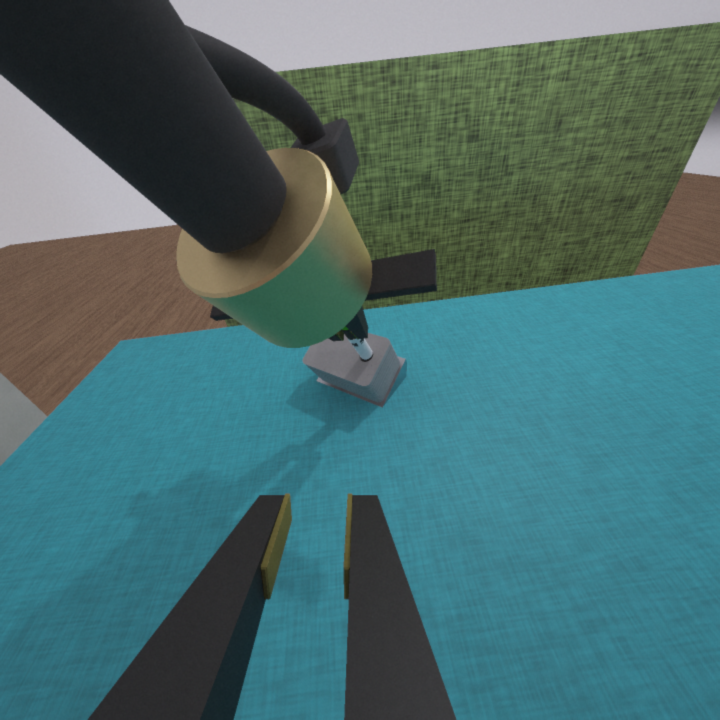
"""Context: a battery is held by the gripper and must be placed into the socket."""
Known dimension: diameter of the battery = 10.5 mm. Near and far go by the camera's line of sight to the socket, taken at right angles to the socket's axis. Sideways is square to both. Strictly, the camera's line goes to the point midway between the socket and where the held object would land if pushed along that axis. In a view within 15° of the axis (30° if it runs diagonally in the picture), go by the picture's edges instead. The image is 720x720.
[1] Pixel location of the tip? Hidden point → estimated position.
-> (366, 353)
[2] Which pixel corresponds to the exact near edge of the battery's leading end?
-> (369, 358)
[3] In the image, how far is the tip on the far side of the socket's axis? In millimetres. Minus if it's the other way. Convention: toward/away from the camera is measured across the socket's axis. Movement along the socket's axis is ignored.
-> -1.4
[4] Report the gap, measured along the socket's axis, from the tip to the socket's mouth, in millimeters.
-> 3.3
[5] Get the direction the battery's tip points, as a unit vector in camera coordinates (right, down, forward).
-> [0.33, 0.45, 0.83]
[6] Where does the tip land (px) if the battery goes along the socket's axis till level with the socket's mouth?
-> (367, 355)
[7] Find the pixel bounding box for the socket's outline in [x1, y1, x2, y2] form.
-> [358, 348, 373, 361]
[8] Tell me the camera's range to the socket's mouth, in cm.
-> 25.0 cm
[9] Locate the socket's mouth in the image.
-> (366, 355)
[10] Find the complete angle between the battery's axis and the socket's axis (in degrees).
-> 0
